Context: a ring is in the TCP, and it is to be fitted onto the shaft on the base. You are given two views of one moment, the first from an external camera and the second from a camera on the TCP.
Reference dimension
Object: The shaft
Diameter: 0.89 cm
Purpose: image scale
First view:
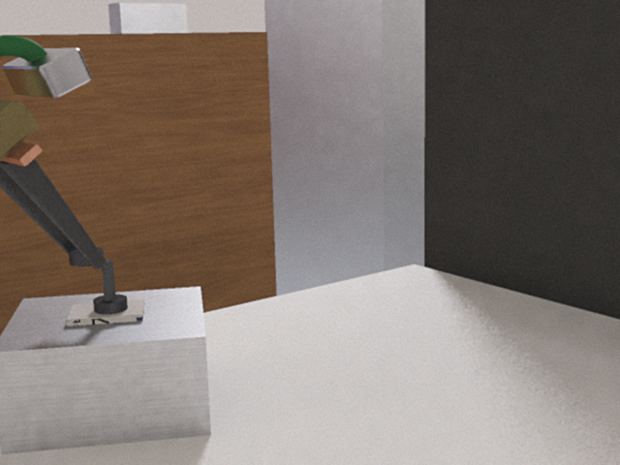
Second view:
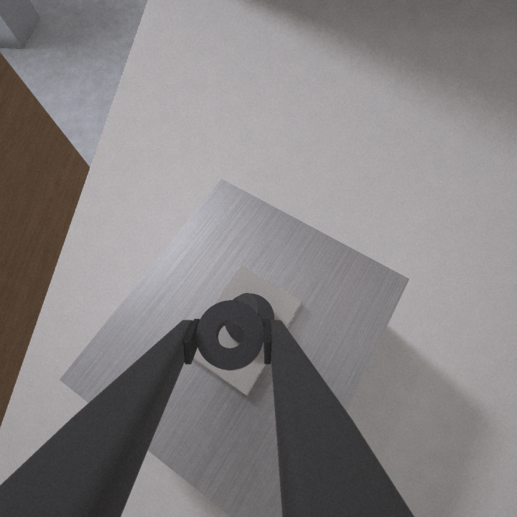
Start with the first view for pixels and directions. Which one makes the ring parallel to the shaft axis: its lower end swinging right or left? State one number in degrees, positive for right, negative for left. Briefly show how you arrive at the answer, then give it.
Lower end at (86, 262)
10 mm back along its center line: (85, 249)
If it were straight, that would be at (85, 249)
The difference has a component of 0.0 px right
At about 1.37 px/mm, that's 0.0 / 1.37 = 0.0 mm
Its top leans asin(0.0 / 10) = 0° that way
Answer: 0

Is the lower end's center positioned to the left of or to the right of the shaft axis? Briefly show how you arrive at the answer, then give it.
Lower end at (86, 262), shaft at (107, 260)
Gap along the axis ≈ 0.6 mm
Pushed straight on, it lands at (86, 262)
Its miss has a component of 20.3 px left
Scale that way ≈ 1.36 px/mm
Offset = 20.3 / 1.36 = 14.9 mm
Answer: Left
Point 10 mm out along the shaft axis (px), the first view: (106, 247)
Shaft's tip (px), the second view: (246, 303)
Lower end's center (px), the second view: (231, 336)
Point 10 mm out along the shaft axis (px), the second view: (245, 296)
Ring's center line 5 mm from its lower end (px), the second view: (230, 334)
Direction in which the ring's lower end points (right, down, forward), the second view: [-0.02, 0.36, 0.93]
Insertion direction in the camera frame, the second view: [0.01, 0.38, 0.93]
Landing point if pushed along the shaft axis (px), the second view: (231, 336)
